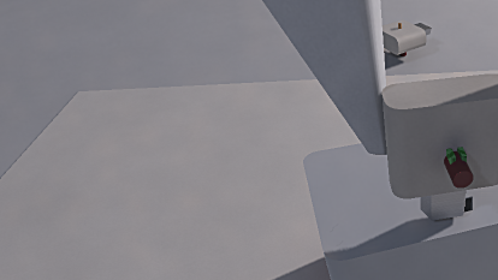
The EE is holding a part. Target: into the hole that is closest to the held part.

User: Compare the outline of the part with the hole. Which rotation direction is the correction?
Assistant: Counterclockwise
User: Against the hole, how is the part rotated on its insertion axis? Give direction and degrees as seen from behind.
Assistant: Clockwise 5°
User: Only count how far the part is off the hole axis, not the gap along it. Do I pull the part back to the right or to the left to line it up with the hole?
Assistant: right
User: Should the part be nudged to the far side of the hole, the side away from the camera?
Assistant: Yes
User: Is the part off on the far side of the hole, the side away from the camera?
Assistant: No
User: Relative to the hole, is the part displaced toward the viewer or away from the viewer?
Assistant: Toward the viewer
